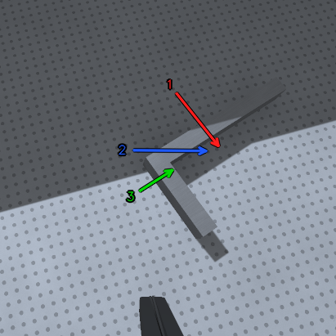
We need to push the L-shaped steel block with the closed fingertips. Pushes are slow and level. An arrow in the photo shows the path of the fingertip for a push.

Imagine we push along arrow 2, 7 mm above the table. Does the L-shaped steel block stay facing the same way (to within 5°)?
No
